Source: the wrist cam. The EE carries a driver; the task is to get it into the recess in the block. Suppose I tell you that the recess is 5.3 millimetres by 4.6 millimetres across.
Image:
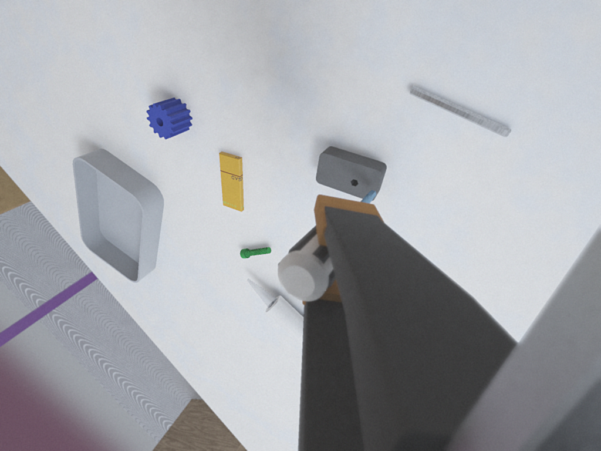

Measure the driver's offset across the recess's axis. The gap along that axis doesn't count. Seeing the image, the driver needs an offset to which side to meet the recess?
The left
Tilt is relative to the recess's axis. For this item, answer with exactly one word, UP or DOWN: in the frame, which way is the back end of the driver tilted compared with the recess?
UP
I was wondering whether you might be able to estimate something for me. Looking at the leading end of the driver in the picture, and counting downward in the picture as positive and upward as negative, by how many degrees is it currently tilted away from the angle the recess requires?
+11°
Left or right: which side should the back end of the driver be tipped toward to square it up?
Left
